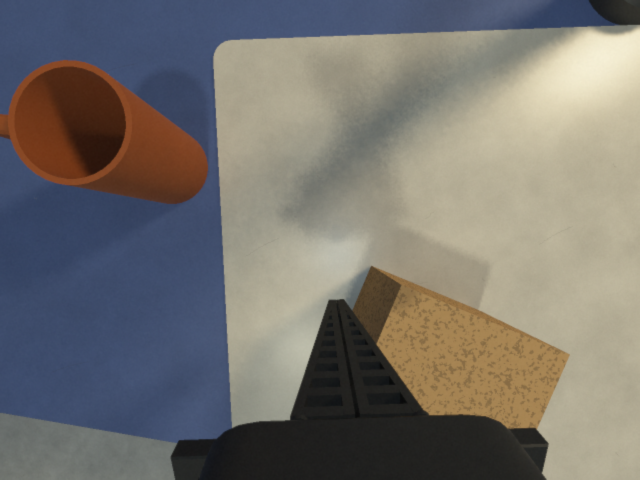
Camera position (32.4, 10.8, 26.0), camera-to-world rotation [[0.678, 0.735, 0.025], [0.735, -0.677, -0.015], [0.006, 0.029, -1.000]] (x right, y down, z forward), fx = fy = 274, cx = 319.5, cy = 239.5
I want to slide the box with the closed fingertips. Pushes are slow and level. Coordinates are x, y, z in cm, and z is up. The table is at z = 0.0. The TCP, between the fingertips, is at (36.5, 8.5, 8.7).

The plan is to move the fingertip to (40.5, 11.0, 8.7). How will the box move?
It slides, and turns clockwise by about 10° (seen from above).

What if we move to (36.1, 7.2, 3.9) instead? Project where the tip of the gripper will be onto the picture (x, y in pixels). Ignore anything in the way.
(317, 296)

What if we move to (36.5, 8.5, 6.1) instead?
(334, 295)

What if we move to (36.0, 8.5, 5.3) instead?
(328, 287)

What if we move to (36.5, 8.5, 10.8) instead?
(338, 315)
